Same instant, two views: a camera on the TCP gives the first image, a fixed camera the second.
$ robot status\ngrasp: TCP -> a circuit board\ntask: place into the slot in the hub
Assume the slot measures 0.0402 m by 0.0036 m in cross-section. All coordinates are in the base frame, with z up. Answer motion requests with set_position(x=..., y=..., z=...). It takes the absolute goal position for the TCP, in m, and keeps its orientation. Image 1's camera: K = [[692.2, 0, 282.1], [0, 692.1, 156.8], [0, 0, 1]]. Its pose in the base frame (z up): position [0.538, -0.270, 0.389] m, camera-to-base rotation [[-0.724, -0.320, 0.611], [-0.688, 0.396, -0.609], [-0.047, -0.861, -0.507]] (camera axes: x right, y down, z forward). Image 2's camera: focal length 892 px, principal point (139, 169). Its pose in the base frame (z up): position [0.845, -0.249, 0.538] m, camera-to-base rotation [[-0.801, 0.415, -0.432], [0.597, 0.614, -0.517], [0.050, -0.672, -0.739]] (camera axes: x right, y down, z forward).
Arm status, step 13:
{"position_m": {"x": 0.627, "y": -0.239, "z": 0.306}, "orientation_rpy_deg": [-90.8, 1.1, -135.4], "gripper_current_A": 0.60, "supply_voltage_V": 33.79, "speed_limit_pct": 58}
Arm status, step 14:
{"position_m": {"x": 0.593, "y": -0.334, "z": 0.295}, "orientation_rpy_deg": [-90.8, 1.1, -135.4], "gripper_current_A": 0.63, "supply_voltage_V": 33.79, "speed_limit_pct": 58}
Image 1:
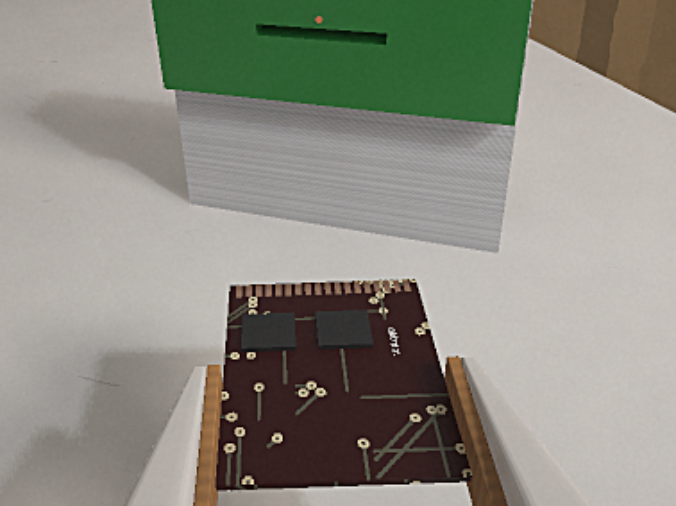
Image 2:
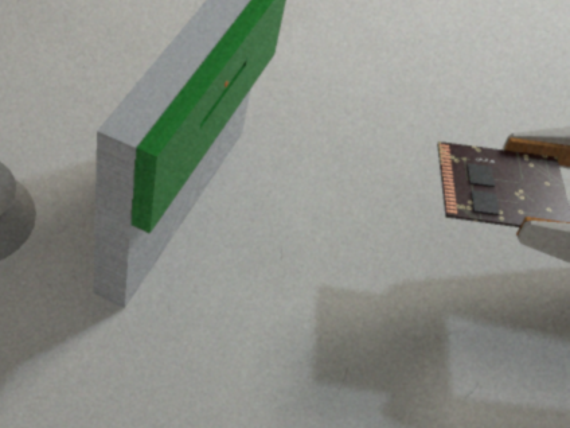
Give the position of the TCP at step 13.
{"x": 0.627, "y": -0.239, "z": 0.306}
